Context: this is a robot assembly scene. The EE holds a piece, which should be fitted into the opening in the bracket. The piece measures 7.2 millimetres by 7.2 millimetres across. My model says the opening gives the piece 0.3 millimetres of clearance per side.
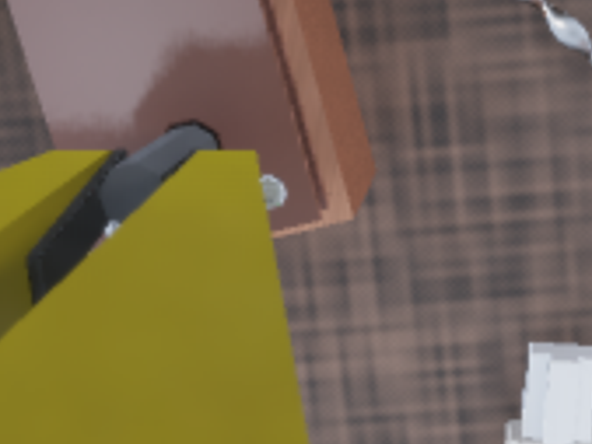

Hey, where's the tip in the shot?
(190, 153)
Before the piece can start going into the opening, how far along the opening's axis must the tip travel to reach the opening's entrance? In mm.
0.2 mm
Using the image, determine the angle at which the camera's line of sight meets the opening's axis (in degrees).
17 deg
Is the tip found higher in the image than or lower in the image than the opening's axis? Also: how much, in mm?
lower, 0.2 mm
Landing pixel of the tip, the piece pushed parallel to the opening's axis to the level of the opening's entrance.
(190, 153)
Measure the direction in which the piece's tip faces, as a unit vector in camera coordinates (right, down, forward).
[0.00, -0.21, 0.98]
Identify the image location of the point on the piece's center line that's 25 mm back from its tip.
(138, 192)
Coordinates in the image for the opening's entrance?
(190, 151)
